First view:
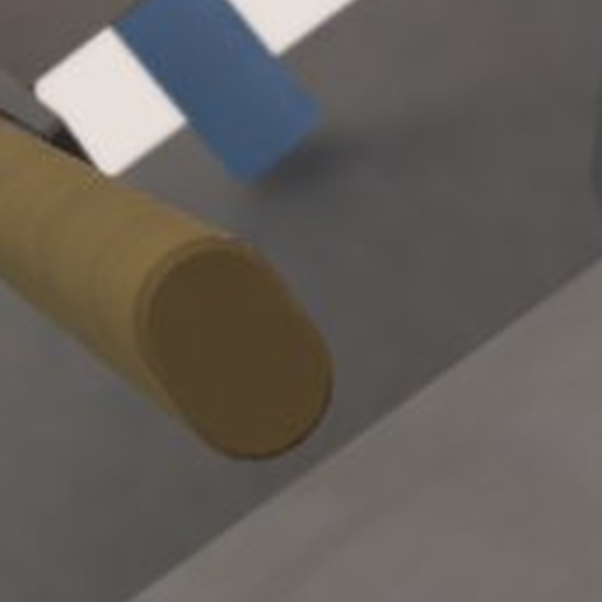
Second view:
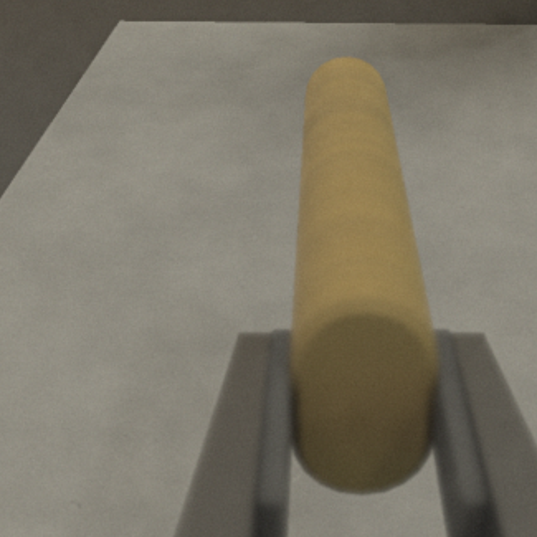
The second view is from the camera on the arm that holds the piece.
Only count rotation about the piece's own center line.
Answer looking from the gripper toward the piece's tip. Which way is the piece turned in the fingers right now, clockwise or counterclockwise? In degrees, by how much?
0.0°
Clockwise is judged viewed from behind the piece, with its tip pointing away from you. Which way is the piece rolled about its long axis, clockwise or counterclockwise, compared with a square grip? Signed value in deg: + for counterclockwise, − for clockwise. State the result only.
0.0
